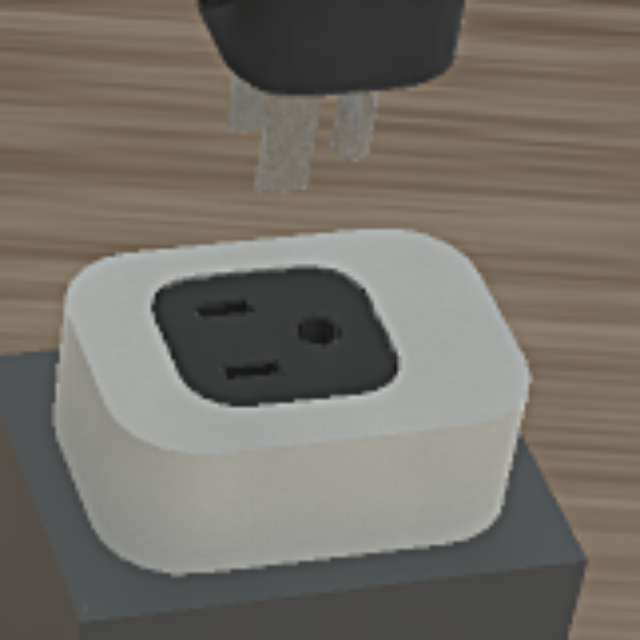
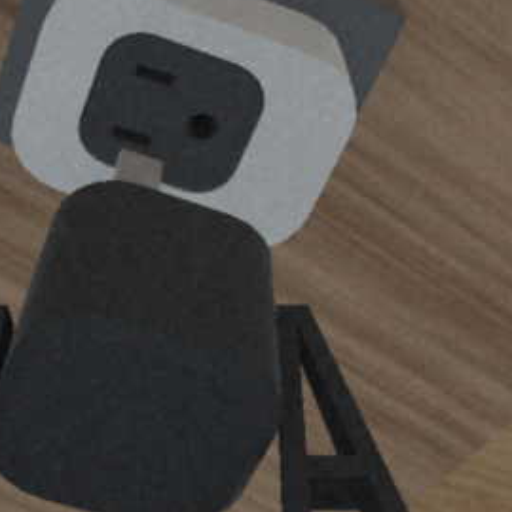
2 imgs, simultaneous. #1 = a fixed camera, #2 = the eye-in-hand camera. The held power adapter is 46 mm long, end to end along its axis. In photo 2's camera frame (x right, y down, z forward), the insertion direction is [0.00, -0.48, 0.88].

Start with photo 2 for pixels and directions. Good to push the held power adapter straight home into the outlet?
Yes. It's lined up and straight, so slide it straight in.
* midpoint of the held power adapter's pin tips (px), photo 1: [304, 155]
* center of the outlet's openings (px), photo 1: [275, 334]
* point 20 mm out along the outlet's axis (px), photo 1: [295, 209]
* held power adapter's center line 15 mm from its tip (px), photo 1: [320, 53]
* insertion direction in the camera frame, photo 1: [-0.07, 0.66, 0.74]
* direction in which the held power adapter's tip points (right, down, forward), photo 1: [-0.07, 0.66, 0.74]
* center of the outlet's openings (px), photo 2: [170, 116]
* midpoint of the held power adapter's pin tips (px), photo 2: [159, 203]
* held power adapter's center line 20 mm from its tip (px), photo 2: [149, 285]
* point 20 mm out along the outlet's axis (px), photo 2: [163, 173]
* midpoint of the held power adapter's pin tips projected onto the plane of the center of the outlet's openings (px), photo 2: [170, 118]
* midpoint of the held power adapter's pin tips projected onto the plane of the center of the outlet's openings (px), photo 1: [275, 335]
